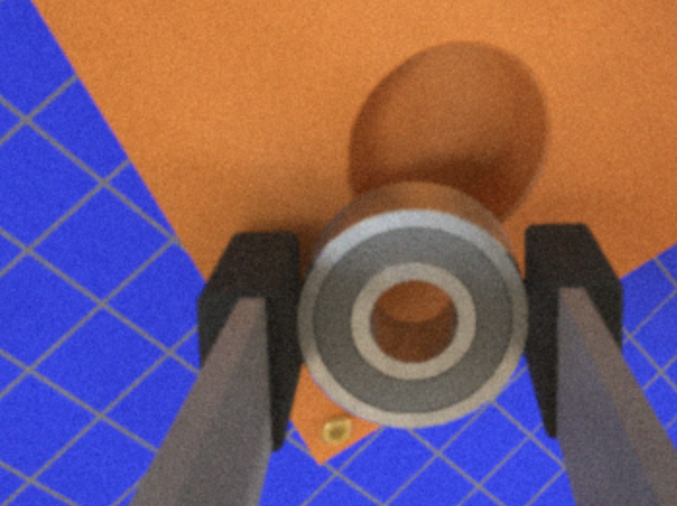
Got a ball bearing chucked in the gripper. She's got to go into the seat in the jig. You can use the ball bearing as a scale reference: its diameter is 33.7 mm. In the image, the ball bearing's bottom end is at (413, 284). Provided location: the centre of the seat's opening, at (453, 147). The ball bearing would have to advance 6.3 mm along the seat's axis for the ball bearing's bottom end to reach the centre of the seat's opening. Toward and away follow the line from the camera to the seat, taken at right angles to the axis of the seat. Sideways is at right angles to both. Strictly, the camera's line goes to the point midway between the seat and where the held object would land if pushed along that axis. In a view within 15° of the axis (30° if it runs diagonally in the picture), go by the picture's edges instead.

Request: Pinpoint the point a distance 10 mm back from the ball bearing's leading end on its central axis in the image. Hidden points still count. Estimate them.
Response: (413, 311)
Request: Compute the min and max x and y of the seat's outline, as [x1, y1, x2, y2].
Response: [350, 45, 548, 244]
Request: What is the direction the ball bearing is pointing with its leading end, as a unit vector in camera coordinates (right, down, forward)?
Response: [-0.07, -0.17, 0.98]
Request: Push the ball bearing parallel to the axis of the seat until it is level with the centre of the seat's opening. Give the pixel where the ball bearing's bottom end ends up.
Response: (400, 264)
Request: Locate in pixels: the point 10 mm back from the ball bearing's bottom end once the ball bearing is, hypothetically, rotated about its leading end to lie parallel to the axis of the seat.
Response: (436, 318)
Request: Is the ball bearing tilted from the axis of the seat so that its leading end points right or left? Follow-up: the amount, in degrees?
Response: right, 10.5 degrees
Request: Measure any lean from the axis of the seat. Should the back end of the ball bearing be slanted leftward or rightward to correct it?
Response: It should be slanted rightward.
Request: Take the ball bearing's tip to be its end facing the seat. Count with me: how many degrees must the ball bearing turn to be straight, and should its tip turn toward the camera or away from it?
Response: 18.7 degrees, toward the camera.
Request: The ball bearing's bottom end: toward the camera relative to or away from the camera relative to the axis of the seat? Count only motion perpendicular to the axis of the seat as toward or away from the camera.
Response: away
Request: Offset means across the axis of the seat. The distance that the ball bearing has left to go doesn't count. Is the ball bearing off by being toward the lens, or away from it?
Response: Away from the lens, 11 mm.
